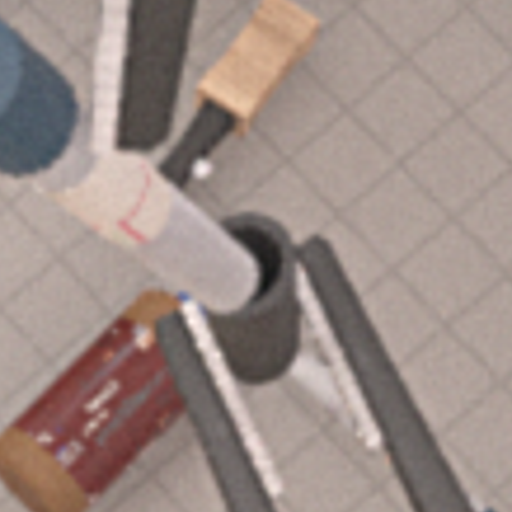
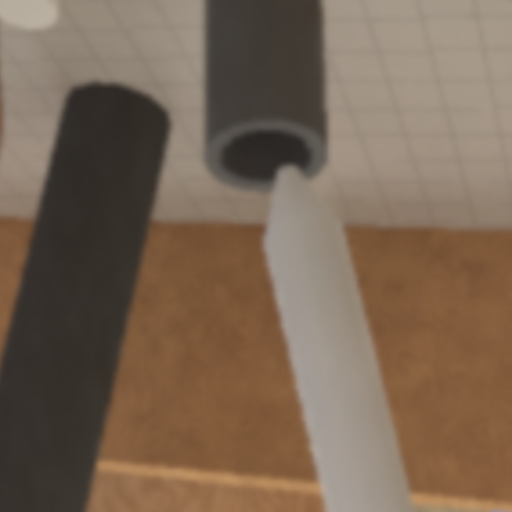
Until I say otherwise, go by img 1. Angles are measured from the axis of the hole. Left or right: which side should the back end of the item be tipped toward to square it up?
Right
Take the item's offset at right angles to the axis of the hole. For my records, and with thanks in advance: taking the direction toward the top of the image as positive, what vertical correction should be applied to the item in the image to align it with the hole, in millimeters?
+4.6 mm
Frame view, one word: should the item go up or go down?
up
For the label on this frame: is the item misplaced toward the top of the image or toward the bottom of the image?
Bottom
